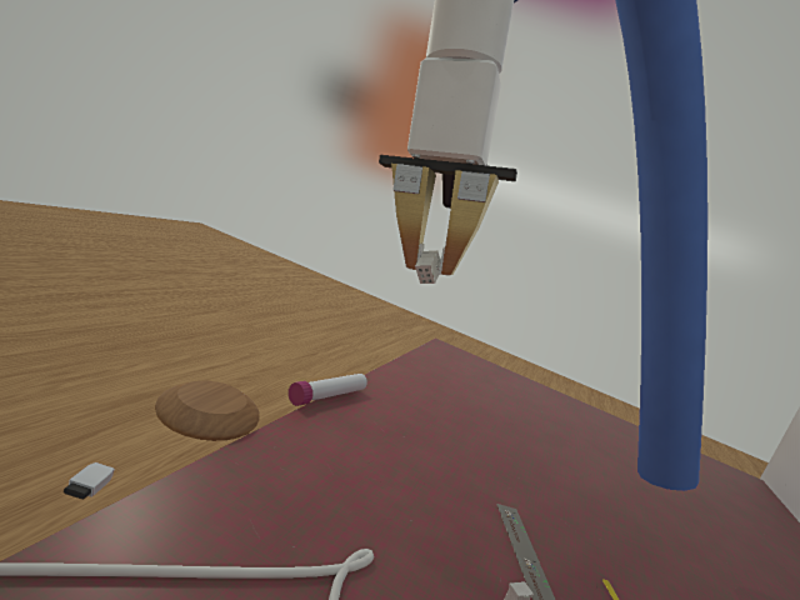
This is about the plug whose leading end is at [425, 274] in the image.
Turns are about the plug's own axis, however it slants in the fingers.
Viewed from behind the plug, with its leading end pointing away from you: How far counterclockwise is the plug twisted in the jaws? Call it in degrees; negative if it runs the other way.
-16
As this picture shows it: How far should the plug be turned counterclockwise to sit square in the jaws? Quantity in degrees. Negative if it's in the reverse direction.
-16
